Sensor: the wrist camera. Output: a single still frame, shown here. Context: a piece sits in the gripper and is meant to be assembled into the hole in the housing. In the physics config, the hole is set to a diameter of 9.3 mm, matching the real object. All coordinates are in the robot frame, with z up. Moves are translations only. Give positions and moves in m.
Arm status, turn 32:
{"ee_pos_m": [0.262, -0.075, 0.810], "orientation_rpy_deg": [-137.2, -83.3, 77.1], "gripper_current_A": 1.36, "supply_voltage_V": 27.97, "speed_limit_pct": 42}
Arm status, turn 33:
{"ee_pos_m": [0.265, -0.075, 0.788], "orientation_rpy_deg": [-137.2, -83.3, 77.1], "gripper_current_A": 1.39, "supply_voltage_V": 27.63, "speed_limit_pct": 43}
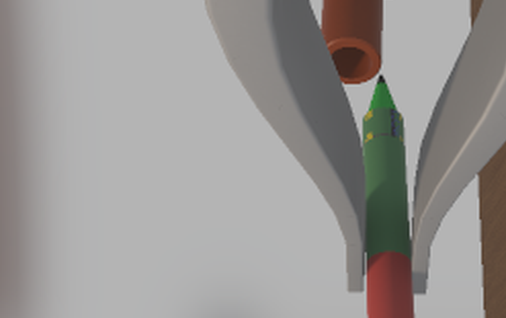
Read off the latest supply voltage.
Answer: 27.63 V
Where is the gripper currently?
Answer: [0.265, -0.075, 0.788]
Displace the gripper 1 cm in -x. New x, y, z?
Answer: [0.255, -0.075, 0.788]
